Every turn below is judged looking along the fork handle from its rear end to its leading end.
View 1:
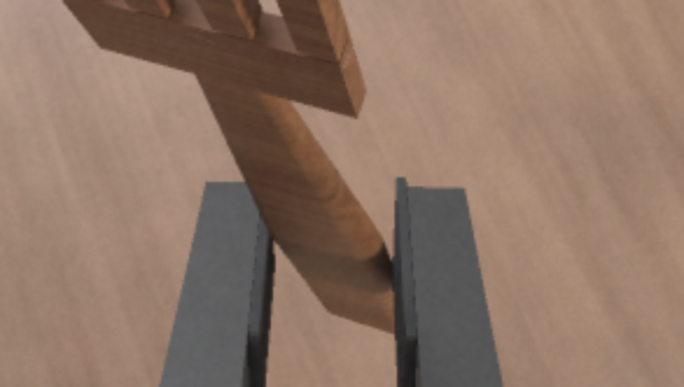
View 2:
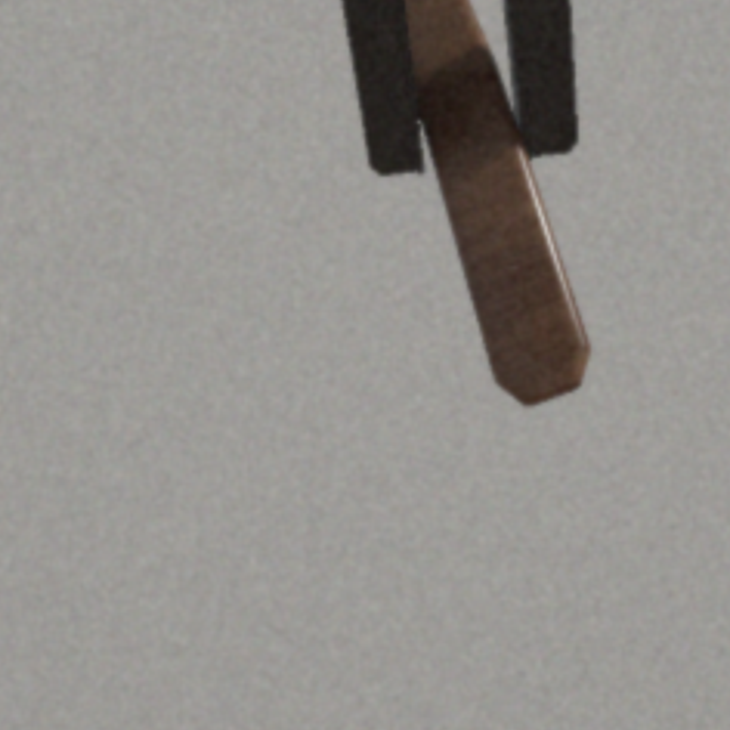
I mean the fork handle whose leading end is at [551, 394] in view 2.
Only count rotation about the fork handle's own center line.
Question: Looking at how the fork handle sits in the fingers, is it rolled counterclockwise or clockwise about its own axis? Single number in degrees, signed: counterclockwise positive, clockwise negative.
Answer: -17
